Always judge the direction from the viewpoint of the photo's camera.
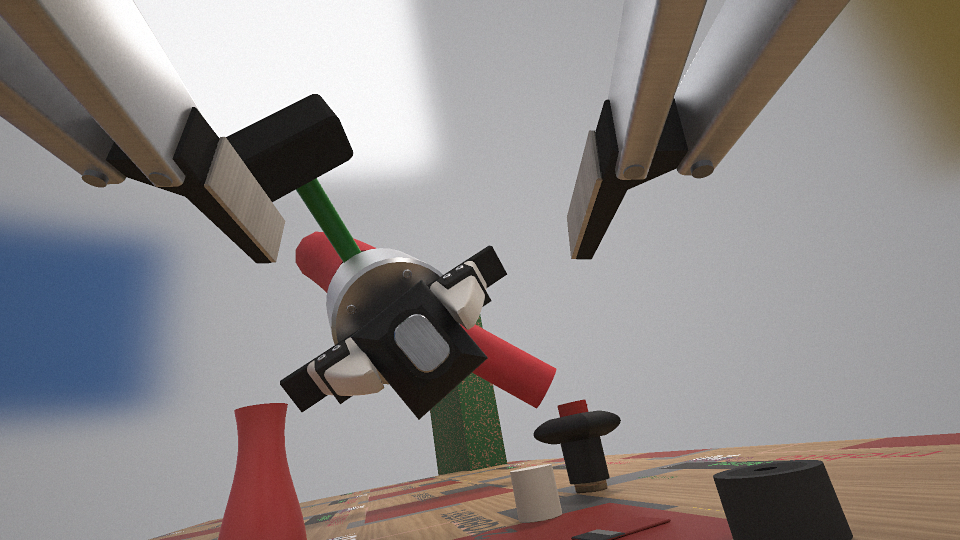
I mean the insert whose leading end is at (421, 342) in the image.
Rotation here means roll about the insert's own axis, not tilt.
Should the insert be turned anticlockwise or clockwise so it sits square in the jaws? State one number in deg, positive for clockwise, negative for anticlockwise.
6
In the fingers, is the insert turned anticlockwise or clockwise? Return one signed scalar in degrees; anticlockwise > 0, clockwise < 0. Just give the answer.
6
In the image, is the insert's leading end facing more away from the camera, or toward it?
Toward
